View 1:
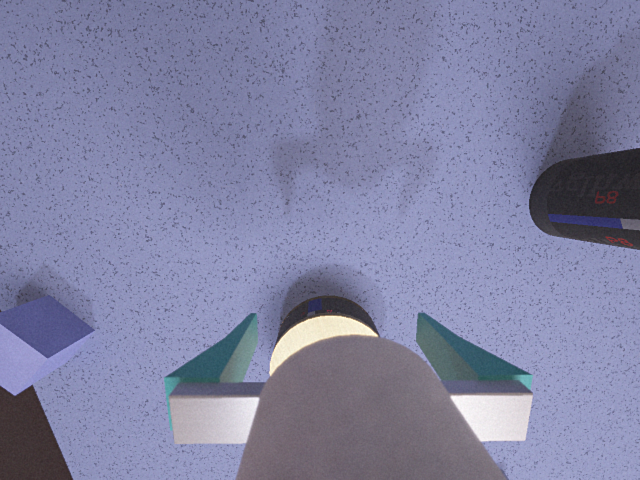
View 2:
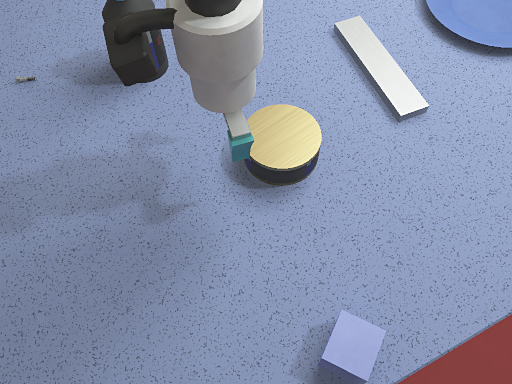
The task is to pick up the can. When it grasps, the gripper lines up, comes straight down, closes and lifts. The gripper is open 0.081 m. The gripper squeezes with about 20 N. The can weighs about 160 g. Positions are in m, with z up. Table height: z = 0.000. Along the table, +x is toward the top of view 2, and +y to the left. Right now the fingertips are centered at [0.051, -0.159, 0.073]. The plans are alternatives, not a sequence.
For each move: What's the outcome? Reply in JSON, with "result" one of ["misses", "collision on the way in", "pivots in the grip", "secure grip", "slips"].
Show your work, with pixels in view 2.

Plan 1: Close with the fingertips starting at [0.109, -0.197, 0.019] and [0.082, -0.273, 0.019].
Open fingertips: [266, 113] and [335, 131]
Their height above the table: 0.019 m
Way in: a finger hits the can at [262, 108].
Answer: {"result": "collision on the way in"}

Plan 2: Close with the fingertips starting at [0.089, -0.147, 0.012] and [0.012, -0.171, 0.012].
Open fingertips: [222, 131] and [243, 190]
Their height above the table: 0.012 m
Way in: clear.
Between the pads: nothing. They close 0.005 m to the side of it.
Answer: {"result": "misses"}
